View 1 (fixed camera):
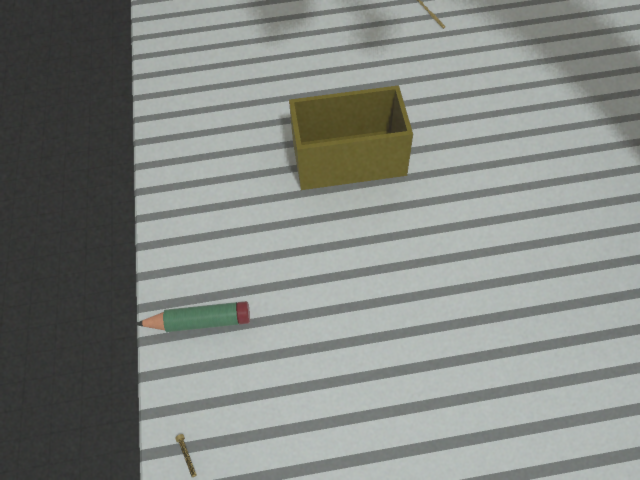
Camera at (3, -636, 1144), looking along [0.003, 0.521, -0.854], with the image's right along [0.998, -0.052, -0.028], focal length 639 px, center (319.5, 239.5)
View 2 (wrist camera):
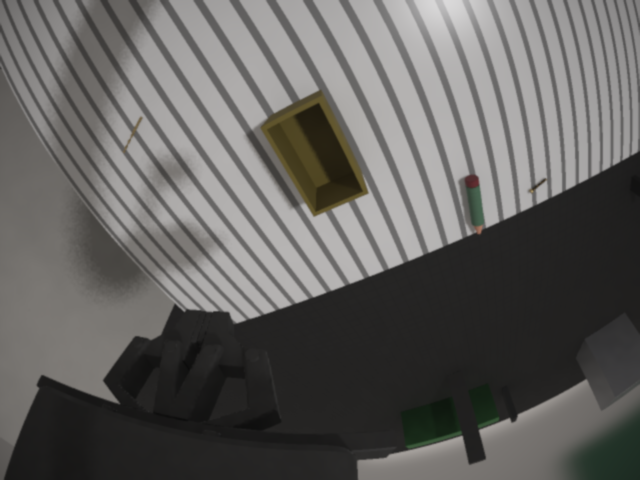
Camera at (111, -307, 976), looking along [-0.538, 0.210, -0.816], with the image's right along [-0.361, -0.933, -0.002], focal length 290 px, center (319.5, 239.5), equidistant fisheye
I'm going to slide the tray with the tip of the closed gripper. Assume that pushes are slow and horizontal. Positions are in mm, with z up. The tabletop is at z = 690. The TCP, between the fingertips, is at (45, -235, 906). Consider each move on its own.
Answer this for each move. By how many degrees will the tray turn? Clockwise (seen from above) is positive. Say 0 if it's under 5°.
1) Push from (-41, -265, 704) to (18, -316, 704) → -24
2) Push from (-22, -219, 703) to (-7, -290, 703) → -36
